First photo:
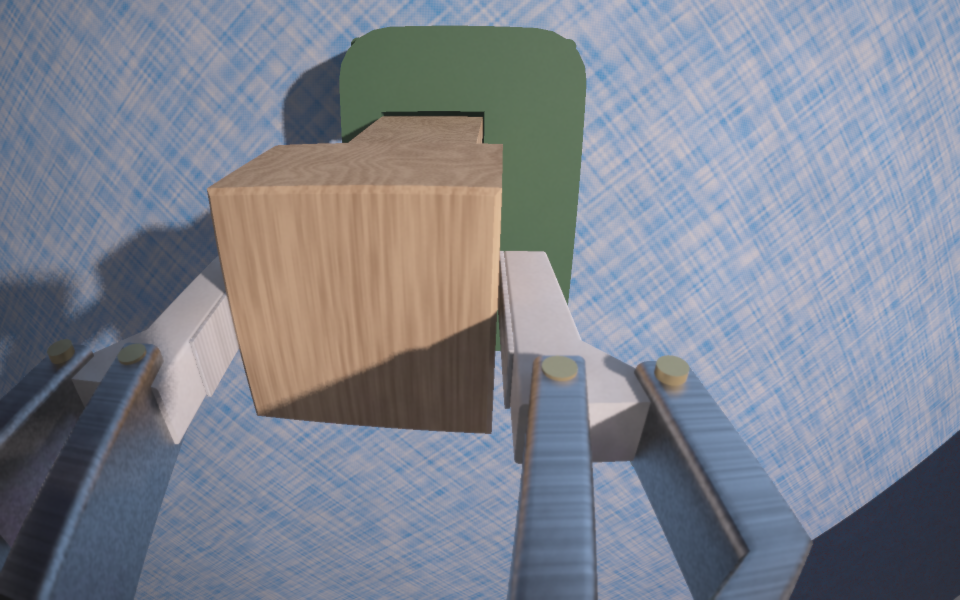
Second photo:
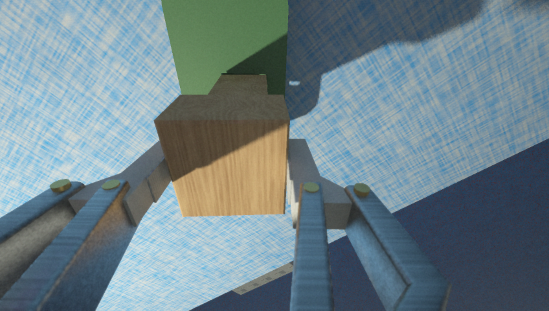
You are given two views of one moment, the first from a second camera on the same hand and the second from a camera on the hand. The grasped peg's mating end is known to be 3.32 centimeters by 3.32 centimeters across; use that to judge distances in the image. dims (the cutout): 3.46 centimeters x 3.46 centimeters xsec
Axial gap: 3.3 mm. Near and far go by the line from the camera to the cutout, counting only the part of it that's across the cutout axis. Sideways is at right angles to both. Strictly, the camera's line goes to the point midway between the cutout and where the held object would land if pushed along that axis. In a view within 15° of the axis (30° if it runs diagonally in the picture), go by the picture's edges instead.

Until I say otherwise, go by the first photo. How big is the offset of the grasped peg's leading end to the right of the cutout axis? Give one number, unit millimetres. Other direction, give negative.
0

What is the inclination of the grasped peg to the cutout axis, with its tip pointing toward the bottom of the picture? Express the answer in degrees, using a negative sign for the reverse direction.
-1

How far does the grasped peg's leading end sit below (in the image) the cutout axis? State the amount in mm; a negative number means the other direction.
1

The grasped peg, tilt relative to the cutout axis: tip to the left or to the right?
Right
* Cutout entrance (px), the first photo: [432, 161]
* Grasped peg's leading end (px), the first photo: [432, 164]
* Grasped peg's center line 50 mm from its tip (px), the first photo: [406, 214]
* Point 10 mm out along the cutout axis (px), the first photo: [430, 167]
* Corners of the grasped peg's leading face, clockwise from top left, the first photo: [382, 116], [482, 117], [480, 212], [385, 210]
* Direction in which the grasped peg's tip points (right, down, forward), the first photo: [0.06, -0.48, 0.87]
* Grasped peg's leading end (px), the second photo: [245, 96]
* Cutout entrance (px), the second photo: [245, 96]
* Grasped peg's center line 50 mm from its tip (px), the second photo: [239, 122]
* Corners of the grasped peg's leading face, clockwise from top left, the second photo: [221, 74], [266, 74], [266, 116], [226, 117]
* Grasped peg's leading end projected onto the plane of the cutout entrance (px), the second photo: [245, 95]
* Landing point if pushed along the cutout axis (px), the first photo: [432, 162]
